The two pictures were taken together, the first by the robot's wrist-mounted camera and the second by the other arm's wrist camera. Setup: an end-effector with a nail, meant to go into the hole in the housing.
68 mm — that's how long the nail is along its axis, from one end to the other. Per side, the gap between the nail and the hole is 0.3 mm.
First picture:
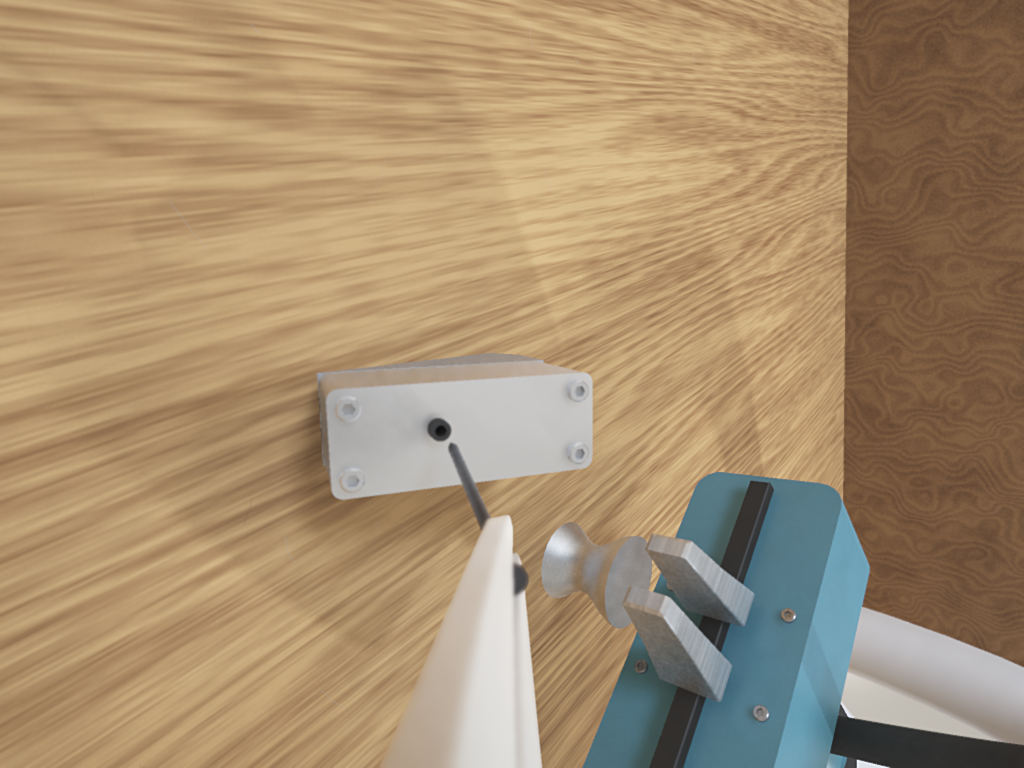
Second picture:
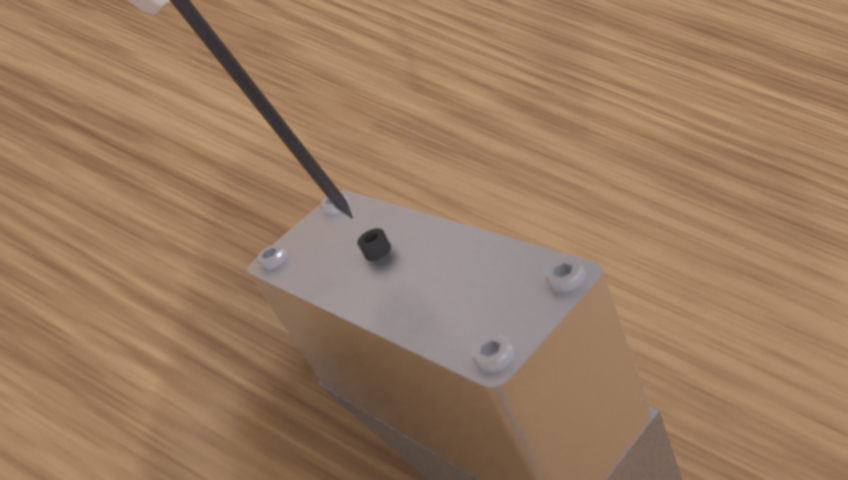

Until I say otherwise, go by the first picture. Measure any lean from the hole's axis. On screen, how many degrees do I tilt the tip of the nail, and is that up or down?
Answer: 7°, down
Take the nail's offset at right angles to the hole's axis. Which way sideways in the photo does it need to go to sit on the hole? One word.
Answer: left
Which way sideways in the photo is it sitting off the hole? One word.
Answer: right
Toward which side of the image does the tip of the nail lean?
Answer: Right
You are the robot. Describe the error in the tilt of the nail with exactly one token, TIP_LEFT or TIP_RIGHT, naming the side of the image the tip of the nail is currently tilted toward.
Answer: TIP_RIGHT
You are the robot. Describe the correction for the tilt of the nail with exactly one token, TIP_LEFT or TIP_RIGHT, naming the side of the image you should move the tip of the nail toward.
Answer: TIP_LEFT
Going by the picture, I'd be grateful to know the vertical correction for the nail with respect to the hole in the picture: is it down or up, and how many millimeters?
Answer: Up, 2 mm
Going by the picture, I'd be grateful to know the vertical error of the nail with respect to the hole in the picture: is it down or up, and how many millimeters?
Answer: Down, 2 mm
